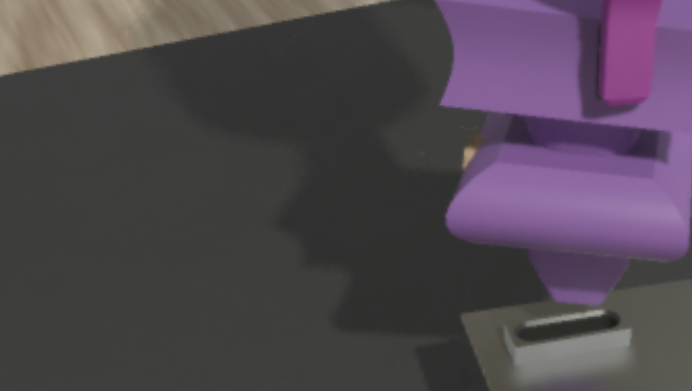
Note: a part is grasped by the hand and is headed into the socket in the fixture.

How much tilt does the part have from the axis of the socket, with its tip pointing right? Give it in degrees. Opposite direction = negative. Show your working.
Tip at (577, 300)
50 mm back along its center line: (583, 131)
If it were straight, that would be at (583, 131)
The difference has a component of 0.3 px right
At about 4.25 px/mm, that's 0.3 / 4.25 = 0.1 mm
Its tail end leans asin(0.1 / 50) = 0° that way
Final answer: 0
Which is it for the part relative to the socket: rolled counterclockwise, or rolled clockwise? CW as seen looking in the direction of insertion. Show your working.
Across its tip, its midline runs from (553, 298) to (601, 302)
Matched to the socket, that would run from (553, 304) to (600, 296)
So it's rolled about 24° clockwise
Final answer: Clockwise
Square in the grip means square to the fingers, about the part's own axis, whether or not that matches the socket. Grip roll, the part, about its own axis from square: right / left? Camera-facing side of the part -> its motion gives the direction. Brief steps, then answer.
Across its tip, its midline runs from (553, 298) to (601, 302)
Square in the fingers, that would run from (553, 304) to (600, 296)
So it's rolled about 24° left
Final answer: Left
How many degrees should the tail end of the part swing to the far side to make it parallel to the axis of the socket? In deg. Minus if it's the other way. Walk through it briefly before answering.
If it were straight, the part would be seen about 54° from end-on
It's seen about 54° from end-on
Its tail end leans 54 - 54 = 0°
Final answer: 0
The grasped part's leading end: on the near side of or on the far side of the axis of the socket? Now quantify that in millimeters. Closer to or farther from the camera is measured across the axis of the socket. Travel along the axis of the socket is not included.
0.6 mm to the far side
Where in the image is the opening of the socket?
(568, 325)
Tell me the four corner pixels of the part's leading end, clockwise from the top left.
(553, 295), (602, 299), (601, 305), (552, 301)
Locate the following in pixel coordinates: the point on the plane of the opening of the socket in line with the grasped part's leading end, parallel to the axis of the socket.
(576, 324)
